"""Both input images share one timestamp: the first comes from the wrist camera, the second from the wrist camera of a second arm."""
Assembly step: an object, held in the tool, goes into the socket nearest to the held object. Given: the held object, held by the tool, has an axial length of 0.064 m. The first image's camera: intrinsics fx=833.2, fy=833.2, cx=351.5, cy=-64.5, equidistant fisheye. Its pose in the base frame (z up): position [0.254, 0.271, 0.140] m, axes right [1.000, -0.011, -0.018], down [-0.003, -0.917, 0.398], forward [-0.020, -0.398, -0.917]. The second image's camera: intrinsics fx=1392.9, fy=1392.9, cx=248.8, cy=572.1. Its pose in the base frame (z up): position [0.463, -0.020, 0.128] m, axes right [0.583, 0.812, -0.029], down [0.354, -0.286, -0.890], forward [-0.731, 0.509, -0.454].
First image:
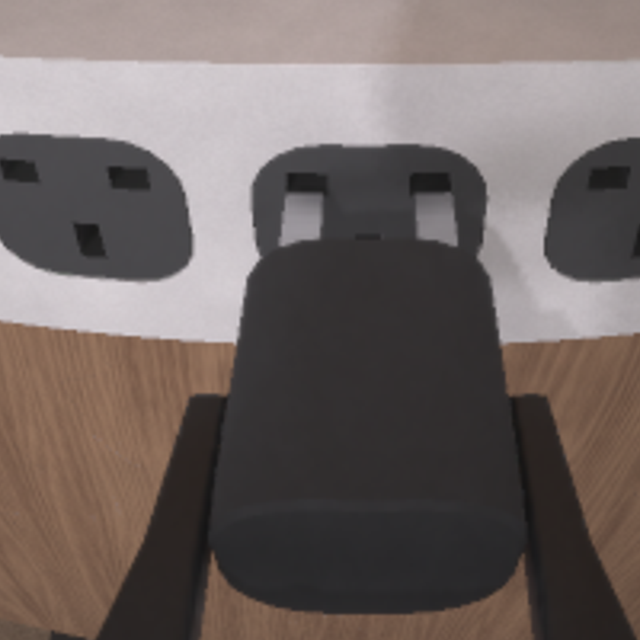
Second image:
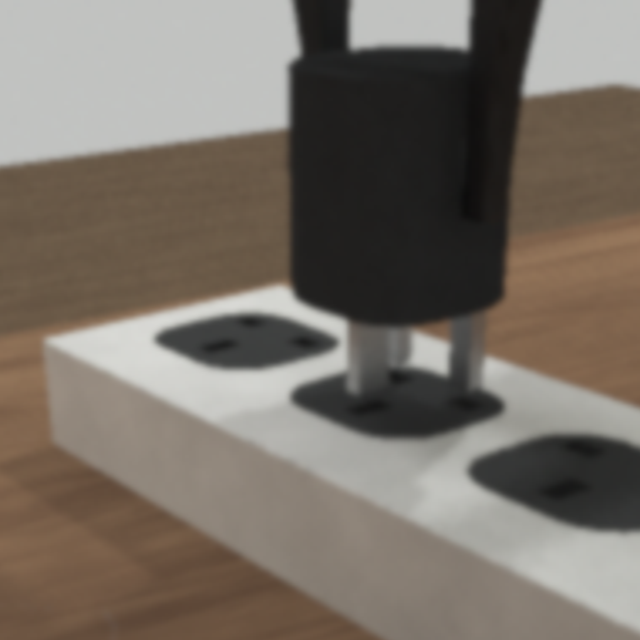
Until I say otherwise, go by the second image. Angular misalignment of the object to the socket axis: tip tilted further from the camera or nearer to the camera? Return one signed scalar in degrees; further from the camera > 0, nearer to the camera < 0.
0.0
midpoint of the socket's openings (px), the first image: [368, 224]
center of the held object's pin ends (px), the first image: [368, 239]
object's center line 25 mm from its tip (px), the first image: [368, 346]
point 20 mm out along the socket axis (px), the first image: [368, 305]
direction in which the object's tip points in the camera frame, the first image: [0.02, -0.40, 0.92]
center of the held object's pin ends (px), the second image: [395, 383]
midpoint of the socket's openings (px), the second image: [395, 399]
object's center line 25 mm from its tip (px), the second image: [397, 264]
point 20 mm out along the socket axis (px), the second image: [397, 306]
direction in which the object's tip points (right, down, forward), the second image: [0.03, 0.89, 0.46]
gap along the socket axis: 3.7 mm
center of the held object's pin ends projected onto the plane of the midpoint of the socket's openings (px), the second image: [394, 400]
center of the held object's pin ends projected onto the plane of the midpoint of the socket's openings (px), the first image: [368, 225]
